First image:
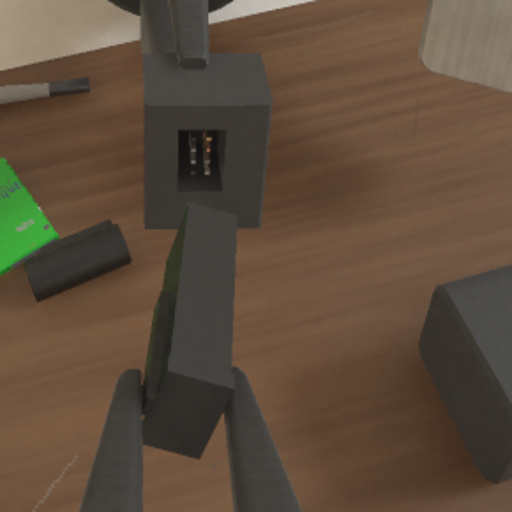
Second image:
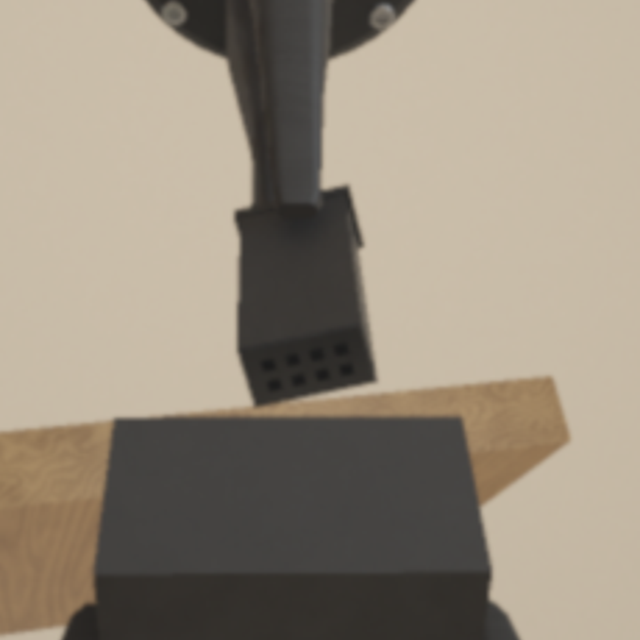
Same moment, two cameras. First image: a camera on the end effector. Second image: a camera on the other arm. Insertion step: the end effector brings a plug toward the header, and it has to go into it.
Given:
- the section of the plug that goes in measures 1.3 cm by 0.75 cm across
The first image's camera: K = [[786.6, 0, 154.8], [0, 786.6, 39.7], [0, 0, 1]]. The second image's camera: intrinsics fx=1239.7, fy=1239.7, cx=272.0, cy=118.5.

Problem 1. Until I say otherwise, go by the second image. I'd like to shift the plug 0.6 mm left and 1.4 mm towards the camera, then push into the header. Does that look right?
Not yet. Swing the plug's rear end 8° towards the camera, pivoting on its tip. Roll it 14° counterclockwise, as seen from its rear end. Then make that move, and guide it straight in.
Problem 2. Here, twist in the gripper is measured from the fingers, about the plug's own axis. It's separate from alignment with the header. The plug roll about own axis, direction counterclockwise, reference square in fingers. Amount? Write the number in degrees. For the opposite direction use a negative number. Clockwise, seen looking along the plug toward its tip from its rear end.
-16
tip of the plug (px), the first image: [201, 238]
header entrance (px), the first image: [201, 161]
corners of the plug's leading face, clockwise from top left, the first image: [188, 200], [237, 214], [212, 273], [166, 260]
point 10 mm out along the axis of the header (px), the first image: [205, 200]
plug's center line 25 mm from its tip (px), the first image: [187, 380]
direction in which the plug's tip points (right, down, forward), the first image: [0.12, -0.49, 0.86]
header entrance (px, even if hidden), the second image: [308, 507]
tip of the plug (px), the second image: [307, 367]
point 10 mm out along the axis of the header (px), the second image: [304, 423]
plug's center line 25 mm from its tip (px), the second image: [300, 245]
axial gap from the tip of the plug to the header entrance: 19.1 mm
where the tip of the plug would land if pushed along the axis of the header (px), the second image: [315, 518]
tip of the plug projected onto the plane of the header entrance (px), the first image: [193, 158]
